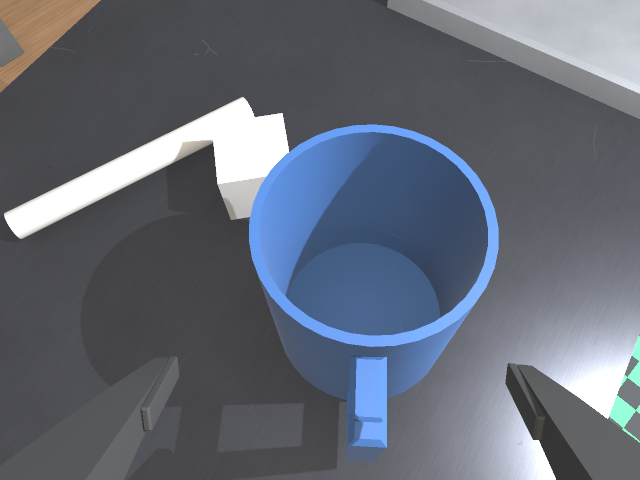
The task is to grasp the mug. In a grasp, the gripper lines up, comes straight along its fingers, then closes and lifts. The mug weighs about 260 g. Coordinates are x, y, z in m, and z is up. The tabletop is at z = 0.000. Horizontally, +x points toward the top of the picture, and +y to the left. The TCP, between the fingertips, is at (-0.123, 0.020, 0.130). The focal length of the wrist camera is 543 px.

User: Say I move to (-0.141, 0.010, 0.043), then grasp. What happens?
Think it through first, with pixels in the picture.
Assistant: Open fingertips: (263, 465) and (477, 471)
Their height above the table: 0.043 m
Way in: clear.
Between the pads: nothing. They close 0.002 m short of it.
Answer: The fingers miss it, and close on air.
